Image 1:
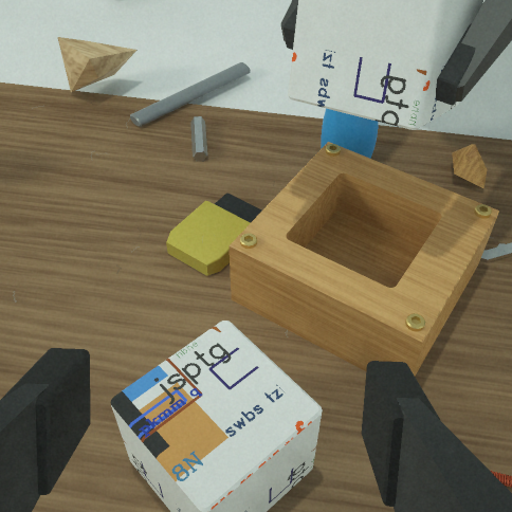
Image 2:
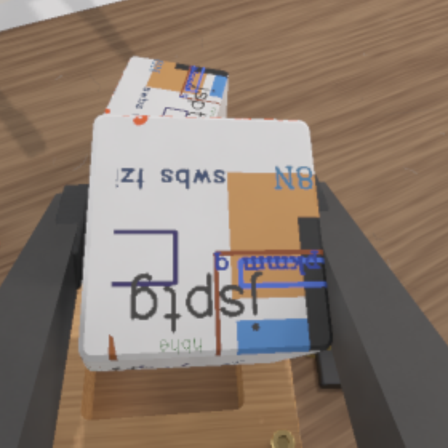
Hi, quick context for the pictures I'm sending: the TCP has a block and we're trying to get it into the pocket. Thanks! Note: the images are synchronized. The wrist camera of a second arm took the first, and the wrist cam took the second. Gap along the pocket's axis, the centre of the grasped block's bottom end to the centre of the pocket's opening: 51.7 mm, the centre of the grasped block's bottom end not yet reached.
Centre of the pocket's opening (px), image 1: [365, 225]
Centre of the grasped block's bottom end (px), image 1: [375, 102]
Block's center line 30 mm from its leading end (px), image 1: [392, 11]
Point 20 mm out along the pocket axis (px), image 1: [372, 188]
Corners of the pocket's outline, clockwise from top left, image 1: [341, 171], [443, 214], [393, 290], [283, 237]
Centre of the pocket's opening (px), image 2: [164, 333]
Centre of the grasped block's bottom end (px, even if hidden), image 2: [184, 265]
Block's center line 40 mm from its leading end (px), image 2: [207, 226]
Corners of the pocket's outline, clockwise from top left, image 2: [95, 268], [233, 262], [245, 409], [79, 421]
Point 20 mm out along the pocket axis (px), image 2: [162, 302]
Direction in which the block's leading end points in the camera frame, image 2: [-0.19, 0.48, 0.86]
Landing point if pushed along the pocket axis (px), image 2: [185, 352]
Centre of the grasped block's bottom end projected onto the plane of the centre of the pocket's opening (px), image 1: [357, 209]
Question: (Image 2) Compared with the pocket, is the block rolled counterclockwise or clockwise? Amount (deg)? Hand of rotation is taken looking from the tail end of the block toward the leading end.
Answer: Counterclockwise, 1°
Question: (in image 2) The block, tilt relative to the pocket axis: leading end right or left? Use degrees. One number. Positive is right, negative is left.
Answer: -6
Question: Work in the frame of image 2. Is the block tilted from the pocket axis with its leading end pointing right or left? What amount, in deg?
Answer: Left, 6°
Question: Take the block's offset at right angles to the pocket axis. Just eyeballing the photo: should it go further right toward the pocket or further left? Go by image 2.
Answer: It should go further left.
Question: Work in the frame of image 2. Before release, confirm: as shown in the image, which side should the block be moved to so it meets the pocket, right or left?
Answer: Left
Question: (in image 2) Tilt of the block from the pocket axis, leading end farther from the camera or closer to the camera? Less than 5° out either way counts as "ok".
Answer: Farther
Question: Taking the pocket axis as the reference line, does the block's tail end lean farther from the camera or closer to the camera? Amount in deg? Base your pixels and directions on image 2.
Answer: Closer, 20°
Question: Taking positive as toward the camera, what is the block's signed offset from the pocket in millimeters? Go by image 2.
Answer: +6.7 mm
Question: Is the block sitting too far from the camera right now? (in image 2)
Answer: No
